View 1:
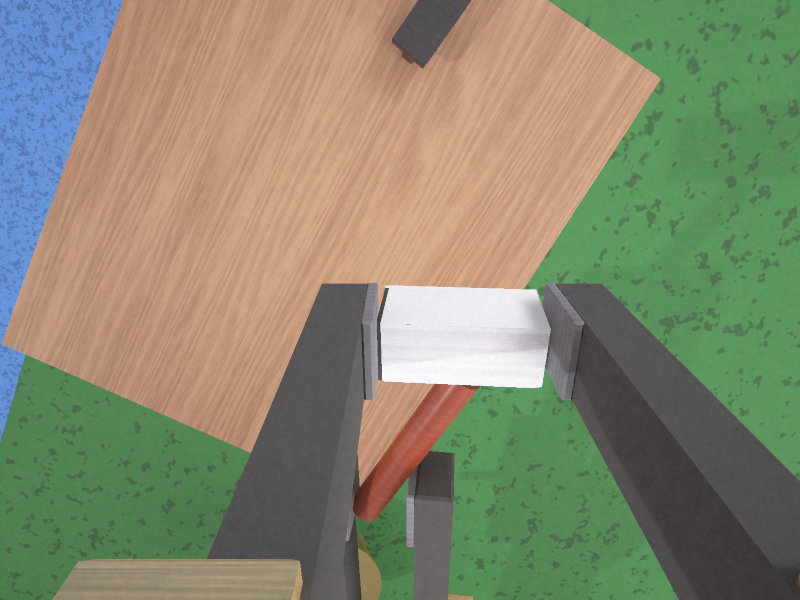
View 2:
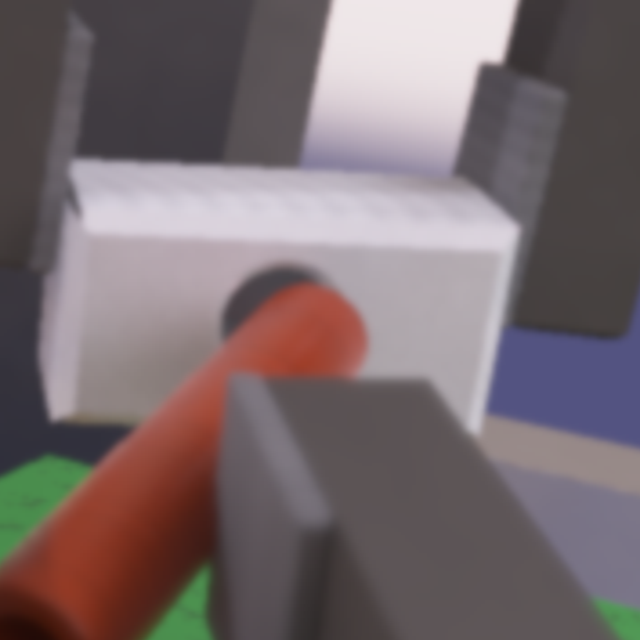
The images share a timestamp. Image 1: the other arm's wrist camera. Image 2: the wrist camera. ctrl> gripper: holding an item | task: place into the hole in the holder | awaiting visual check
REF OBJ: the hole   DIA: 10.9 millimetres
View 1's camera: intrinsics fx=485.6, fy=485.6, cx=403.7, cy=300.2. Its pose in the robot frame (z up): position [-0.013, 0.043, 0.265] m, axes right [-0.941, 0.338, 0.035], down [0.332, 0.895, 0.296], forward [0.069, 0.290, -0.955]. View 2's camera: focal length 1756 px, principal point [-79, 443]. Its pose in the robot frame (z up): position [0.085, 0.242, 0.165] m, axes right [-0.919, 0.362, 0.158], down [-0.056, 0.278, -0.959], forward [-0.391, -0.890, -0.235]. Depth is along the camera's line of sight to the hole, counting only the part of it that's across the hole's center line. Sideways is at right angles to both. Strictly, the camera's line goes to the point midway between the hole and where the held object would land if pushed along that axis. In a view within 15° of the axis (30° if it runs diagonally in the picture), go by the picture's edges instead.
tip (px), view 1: [464, 375]
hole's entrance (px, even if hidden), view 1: [455, 366]
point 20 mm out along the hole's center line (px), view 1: [452, 421]
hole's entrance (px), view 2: [279, 325]
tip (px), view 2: [311, 339]
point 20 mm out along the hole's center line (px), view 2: [326, 408]
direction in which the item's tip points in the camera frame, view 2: [0.46, -0.36, 0.81]
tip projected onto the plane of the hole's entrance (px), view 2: [304, 328]
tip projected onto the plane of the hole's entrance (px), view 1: [464, 366]

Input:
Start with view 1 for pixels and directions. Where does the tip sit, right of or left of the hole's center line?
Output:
right

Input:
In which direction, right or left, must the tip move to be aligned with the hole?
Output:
left

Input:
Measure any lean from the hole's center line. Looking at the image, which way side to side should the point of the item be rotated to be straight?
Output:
Left

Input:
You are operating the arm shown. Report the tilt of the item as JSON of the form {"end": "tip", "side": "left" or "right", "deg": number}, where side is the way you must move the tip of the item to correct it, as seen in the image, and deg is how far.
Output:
{"end": "tip", "side": "left", "deg": 28}

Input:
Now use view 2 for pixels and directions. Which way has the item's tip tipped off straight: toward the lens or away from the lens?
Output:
Away from the lens, by 16°.
